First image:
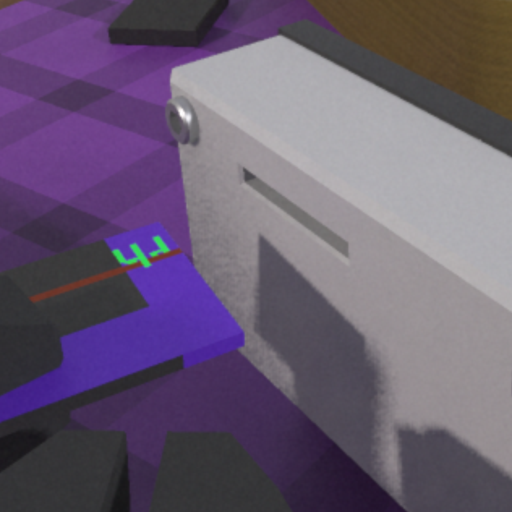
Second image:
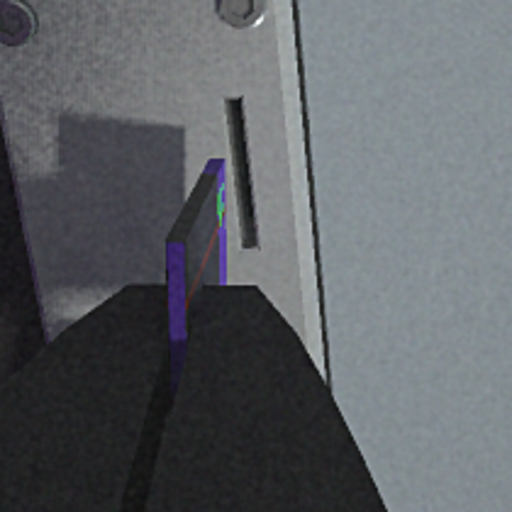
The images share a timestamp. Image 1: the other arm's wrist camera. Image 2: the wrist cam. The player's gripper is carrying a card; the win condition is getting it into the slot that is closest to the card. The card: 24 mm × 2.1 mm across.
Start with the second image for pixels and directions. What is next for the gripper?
Tilt the card's back end 5 degrees farther from the camera, pivoting on its leading end. Roll it 5 degrees counterclockwise, as seen from its back end. Shift the card 0.6 mm right and 4.0 mm closer to the camera. Then guide it straight in.
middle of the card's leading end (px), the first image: (200, 279)
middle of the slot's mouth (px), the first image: (290, 211)
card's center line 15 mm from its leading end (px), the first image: (81, 320)
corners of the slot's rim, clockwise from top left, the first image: (239, 167), (346, 244), (346, 261), (241, 183)
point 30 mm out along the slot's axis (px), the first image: (73, 297)
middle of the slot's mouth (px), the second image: (241, 176)
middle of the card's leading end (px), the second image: (218, 242)
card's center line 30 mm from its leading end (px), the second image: (181, 341)
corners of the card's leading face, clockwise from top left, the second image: (209, 157), (225, 158), (227, 323), (212, 323)
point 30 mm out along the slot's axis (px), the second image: (216, 267)
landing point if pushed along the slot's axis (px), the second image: (231, 199)
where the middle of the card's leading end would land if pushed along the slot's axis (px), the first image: (306, 236)
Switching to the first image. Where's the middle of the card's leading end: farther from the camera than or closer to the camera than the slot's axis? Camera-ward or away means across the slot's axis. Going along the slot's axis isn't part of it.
closer
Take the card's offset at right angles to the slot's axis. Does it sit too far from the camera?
No.
